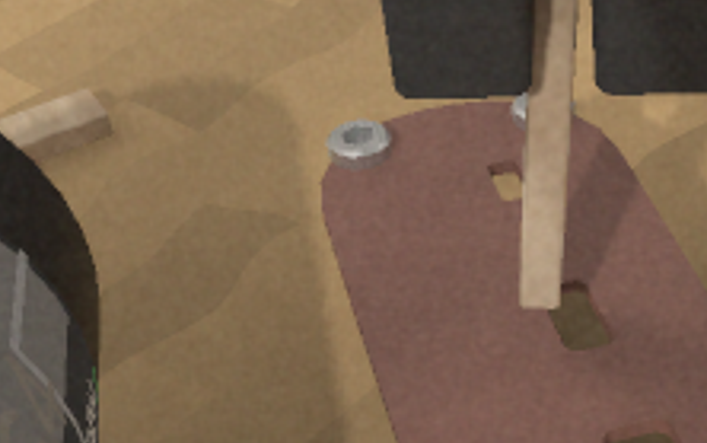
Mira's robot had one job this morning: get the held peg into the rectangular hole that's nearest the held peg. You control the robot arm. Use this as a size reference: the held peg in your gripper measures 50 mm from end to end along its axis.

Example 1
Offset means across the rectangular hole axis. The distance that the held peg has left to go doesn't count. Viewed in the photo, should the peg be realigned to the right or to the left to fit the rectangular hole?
Right
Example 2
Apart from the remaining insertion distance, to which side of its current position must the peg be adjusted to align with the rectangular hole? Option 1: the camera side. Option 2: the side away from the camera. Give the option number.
2
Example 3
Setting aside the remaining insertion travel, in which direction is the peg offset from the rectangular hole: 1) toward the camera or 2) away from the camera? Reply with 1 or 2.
1
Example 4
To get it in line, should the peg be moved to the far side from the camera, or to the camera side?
To the far side from the camera, 2.0 mm.
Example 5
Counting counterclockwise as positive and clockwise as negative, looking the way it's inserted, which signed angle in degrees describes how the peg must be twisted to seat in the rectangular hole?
17°
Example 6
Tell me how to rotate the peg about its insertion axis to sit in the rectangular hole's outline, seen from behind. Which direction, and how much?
Counterclockwise, 17 degrees
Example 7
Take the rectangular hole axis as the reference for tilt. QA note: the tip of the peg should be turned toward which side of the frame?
Right
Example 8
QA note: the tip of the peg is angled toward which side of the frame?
Left
